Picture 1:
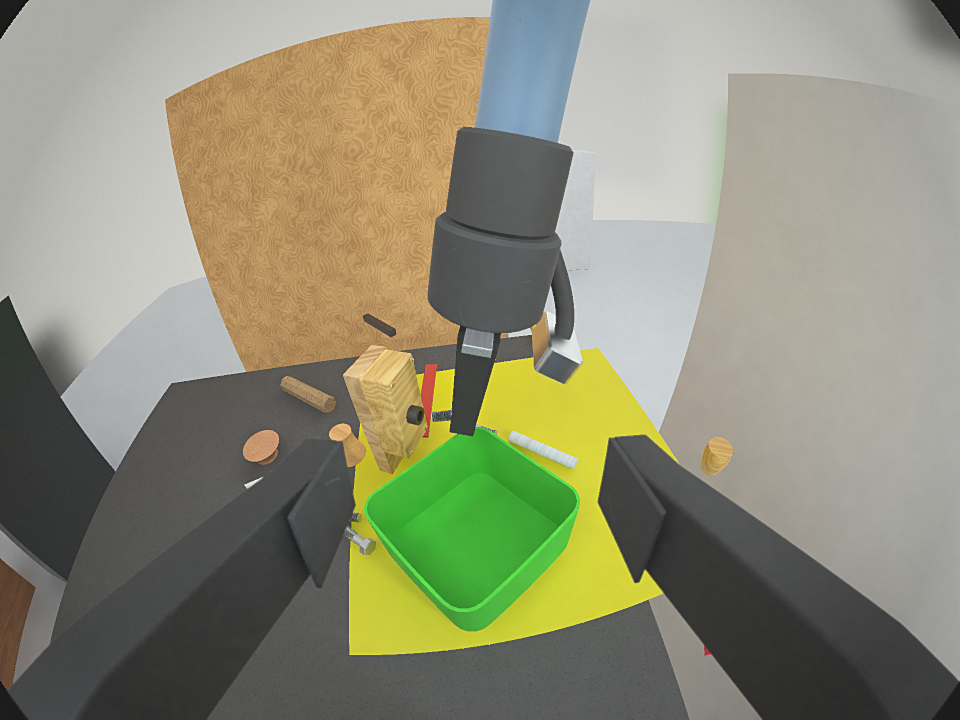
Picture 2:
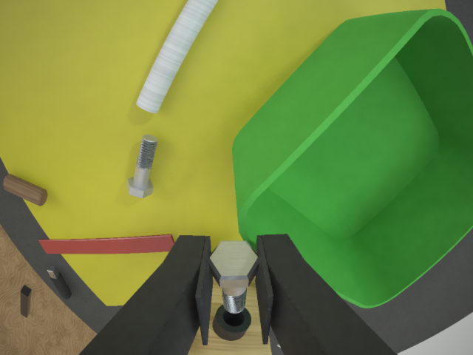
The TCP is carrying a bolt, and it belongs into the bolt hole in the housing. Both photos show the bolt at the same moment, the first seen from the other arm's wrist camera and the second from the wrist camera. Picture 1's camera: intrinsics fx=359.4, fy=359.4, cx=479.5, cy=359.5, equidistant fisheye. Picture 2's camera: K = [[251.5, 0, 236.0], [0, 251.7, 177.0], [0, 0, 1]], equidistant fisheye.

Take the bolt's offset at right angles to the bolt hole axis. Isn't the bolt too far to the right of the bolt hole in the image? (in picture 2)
No
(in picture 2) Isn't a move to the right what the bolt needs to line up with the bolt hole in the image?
Yes
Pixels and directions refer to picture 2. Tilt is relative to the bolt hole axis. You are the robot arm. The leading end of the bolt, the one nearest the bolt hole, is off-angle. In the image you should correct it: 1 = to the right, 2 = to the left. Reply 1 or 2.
2
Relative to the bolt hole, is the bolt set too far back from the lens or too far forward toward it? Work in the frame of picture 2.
Too far forward toward the lens, 1.1 mm.
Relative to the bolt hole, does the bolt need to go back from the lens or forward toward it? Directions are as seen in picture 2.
Back from the lens, 1.1 mm.
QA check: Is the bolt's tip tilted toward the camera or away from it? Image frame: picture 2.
The tip is tilted 14° away from the camera.
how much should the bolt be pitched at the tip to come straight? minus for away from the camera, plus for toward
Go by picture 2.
+14°
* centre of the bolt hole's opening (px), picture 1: x=419, y=416
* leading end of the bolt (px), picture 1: x=433, y=416
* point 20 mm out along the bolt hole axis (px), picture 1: x=439, y=420
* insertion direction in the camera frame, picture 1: [-0.95, -0.14, 0.29]
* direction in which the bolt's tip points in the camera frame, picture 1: [-0.97, 0.13, 0.20]
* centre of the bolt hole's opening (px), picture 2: x=233, y=317
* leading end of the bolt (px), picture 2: x=234, y=303
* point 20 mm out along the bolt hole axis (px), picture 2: x=244, y=294
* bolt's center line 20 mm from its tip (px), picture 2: x=234, y=283
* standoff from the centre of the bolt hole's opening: 12.3 mm
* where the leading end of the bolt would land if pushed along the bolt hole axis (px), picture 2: x=228, y=317
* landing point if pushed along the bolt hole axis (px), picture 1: x=421, y=414
